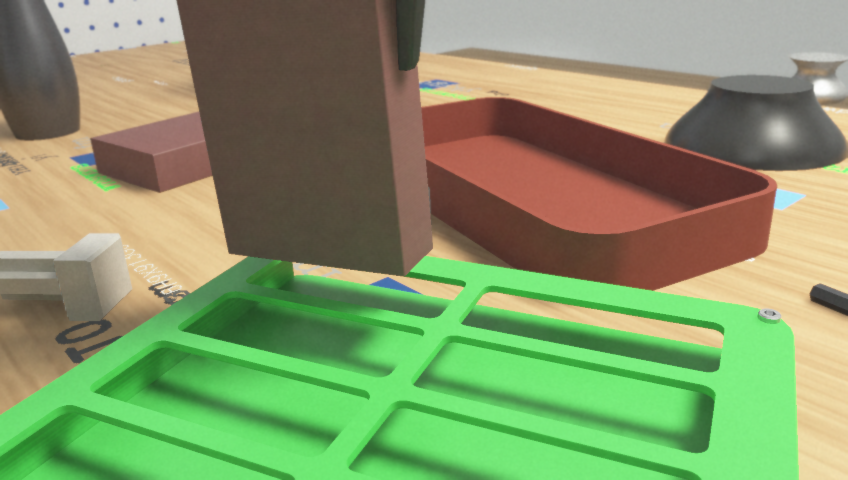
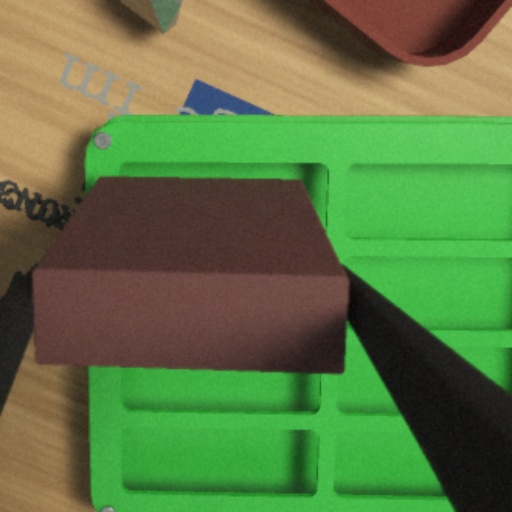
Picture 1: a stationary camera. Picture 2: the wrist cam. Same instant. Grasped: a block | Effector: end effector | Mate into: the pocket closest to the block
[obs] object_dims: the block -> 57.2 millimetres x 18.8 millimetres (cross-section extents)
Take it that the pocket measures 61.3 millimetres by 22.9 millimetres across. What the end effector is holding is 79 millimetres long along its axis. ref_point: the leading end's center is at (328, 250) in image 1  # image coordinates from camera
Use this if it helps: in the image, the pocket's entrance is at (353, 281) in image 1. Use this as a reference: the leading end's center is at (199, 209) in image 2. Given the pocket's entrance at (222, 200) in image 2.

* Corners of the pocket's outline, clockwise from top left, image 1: (241, 282), (287, 251), (469, 281), (436, 320)
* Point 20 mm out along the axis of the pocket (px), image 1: (348, 216)
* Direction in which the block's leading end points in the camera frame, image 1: [0.08, 0.92, 0.38]
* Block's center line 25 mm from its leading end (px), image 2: (196, 235)
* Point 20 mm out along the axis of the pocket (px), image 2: (226, 218)
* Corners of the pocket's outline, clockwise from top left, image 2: (118, 161), (329, 163), (326, 239), (119, 237)
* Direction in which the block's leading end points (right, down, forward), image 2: [0.07, -0.18, 0.98]
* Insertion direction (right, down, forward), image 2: [0.03, -0.17, 0.99]
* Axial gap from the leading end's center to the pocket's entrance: 8.8 mm
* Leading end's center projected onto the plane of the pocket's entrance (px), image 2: (198, 202)
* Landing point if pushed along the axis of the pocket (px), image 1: (331, 278)
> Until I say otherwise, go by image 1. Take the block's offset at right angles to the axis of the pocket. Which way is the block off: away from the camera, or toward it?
away
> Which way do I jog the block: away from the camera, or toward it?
toward
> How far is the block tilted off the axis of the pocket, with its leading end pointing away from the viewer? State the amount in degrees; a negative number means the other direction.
-1
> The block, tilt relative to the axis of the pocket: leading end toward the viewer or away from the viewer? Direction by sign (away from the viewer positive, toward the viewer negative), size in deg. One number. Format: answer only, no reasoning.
-1
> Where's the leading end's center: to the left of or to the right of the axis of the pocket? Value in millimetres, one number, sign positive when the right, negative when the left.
-6.3
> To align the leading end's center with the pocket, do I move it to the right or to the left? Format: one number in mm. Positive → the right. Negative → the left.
6.3
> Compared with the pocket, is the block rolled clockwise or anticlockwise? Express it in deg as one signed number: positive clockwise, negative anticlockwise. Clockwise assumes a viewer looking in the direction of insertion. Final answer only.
0
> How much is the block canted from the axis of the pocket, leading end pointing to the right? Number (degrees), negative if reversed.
2
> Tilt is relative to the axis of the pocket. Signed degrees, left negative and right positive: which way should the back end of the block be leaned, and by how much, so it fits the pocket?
+2°
